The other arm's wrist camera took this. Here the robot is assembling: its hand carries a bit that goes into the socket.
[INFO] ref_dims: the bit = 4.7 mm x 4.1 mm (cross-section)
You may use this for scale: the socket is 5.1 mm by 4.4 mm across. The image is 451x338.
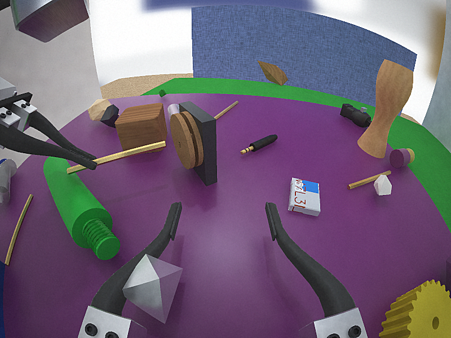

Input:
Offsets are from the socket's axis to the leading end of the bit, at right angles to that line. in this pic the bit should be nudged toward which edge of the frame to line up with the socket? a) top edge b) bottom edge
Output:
b
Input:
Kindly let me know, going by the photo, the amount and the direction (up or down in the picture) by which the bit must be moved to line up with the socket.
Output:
Down, 3.5 mm
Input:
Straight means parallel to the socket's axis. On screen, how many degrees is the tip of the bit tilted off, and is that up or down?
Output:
4°, down
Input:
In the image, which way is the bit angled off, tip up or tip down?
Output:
Tip down
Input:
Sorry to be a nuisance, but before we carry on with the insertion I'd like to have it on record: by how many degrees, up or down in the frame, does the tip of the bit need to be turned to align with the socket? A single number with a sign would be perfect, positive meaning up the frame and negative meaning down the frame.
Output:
+4°
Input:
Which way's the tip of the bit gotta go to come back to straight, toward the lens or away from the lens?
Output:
Away
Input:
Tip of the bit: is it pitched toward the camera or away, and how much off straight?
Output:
Toward, 6°
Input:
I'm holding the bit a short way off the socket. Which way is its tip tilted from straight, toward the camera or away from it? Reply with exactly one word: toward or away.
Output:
toward
